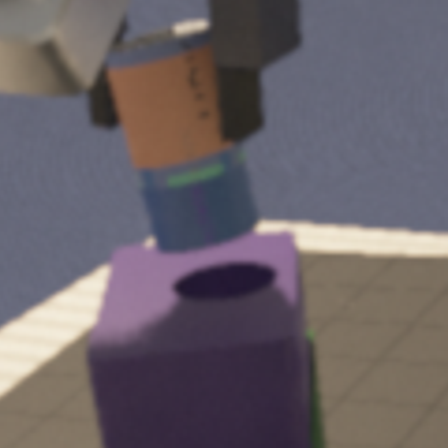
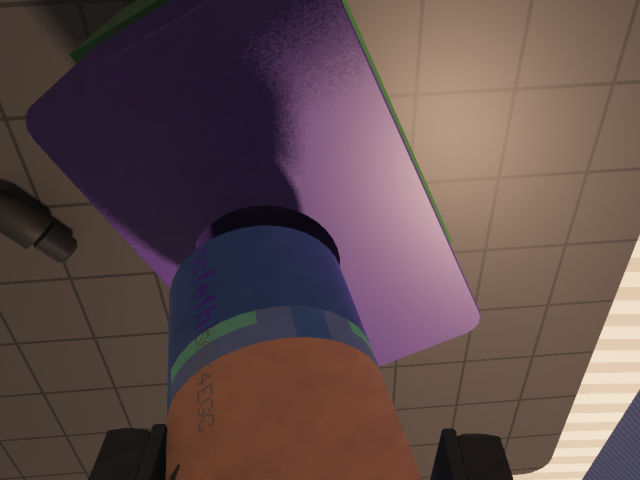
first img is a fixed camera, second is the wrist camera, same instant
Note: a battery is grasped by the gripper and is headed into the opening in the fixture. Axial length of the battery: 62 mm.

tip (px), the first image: [209, 236]
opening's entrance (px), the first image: [225, 280]
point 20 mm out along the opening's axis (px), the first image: [216, 219]
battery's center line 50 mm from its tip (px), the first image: [166, 74]
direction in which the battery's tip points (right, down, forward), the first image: [0.24, 0.91, 0.34]
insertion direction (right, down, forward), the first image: [0.13, 0.88, 0.45]
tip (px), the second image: [258, 295]
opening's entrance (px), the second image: [266, 268]
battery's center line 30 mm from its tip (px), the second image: [283, 433]
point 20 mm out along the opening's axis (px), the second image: [264, 332]
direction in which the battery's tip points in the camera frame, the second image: [-0.21, -0.59, 0.78]
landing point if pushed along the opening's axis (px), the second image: [261, 243]
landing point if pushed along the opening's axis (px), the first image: [216, 289]
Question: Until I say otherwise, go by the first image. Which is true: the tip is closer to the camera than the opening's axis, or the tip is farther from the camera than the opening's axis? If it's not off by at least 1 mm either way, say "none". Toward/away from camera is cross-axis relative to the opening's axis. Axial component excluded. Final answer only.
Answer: closer
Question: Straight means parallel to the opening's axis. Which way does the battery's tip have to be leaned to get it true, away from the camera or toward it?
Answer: Away
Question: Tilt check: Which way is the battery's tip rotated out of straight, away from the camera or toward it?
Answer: The tip is rotated 6.2° toward the camera.
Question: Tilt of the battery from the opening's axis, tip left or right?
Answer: right
